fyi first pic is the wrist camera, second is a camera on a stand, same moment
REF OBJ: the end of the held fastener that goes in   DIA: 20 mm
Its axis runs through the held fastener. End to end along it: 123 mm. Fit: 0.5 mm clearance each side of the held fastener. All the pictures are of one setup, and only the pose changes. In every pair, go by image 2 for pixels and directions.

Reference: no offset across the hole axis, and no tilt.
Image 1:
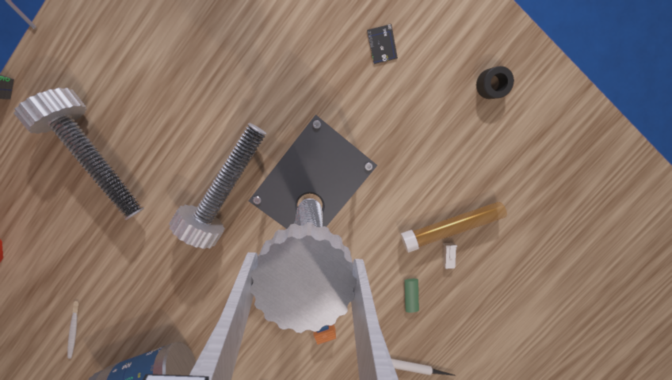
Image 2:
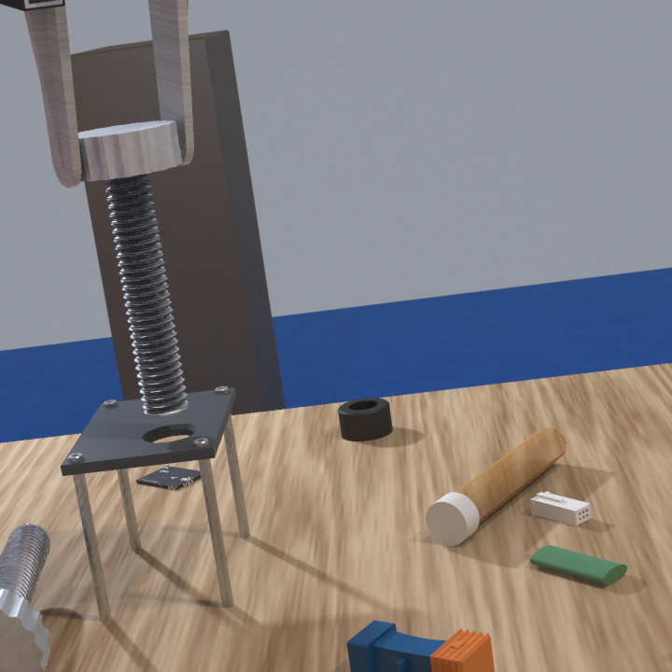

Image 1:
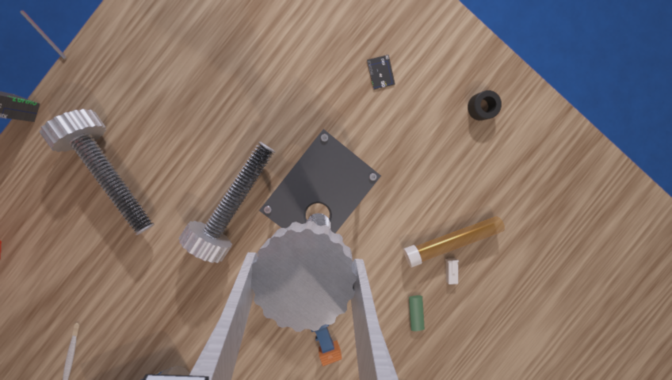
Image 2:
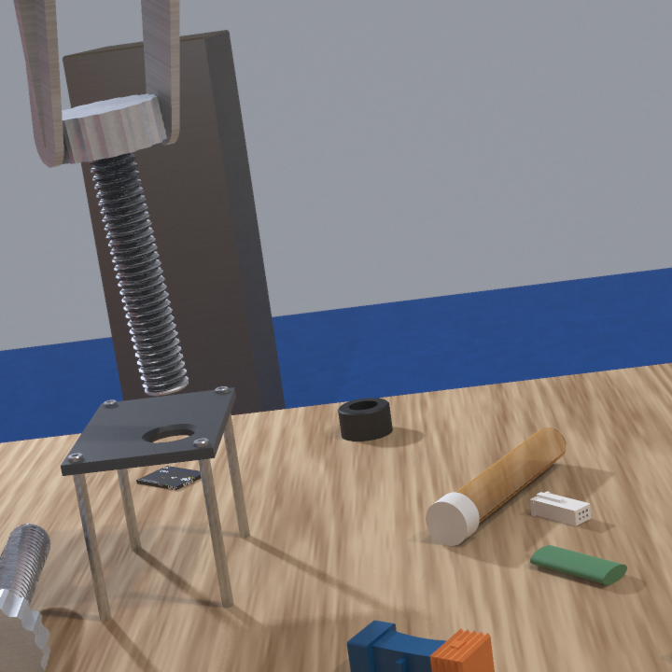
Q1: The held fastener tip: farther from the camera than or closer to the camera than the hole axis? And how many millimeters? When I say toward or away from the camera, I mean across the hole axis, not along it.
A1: 3.3 mm closer
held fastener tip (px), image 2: [167, 388]
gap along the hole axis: 21.1 mm

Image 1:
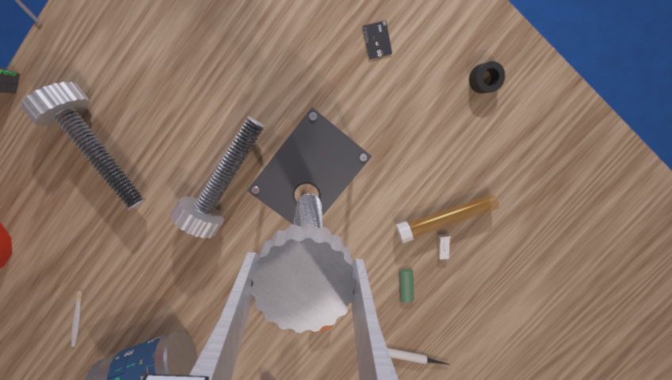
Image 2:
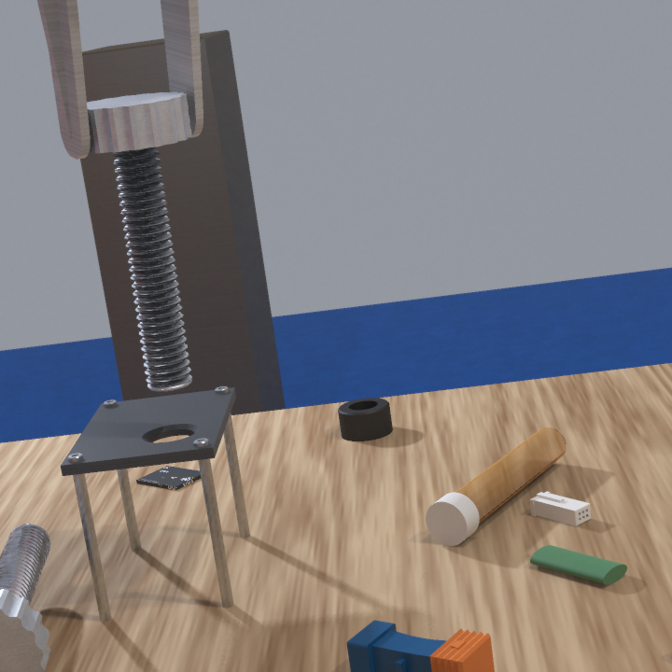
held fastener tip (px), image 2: [170, 384]
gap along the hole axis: 21.6 mm
